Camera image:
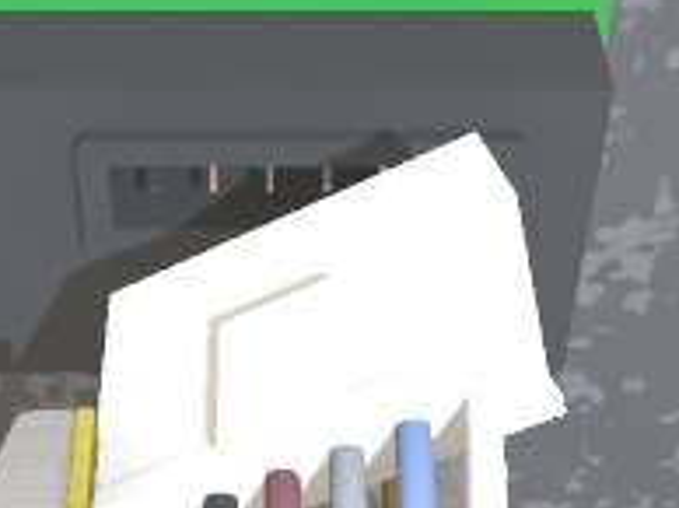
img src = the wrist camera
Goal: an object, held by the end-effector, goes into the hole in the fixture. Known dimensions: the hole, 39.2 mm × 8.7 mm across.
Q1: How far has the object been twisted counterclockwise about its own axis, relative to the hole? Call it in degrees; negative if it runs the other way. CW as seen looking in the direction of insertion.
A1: 31
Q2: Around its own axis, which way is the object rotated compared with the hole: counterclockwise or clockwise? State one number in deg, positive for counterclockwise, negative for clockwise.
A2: 31
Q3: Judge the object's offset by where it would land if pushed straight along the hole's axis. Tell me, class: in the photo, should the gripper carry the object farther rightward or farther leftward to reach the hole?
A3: It should carry it farther leftward.
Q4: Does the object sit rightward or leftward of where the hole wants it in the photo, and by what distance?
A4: Rightward, 0.7 mm
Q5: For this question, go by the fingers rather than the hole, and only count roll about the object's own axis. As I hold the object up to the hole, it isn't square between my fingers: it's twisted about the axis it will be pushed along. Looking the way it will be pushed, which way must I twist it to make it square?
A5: Clockwise
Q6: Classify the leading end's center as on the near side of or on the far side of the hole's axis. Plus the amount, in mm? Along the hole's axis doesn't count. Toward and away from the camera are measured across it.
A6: 7.1 mm to the near side
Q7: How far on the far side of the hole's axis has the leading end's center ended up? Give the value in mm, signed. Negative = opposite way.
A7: -7.1
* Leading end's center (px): (307, 243)
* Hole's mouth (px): (299, 198)
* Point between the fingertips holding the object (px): (238, 424)
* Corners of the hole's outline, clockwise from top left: (107, 165), (492, 165), (484, 229), (113, 229)
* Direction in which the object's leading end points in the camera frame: [0.00, -0.68, 0.73]
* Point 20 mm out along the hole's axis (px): (303, 336)
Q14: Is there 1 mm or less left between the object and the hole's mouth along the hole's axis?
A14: No
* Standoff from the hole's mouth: 14.7 mm
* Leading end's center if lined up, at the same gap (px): (302, 297)
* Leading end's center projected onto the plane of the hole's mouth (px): (304, 144)
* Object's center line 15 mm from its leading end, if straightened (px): (310, 360)
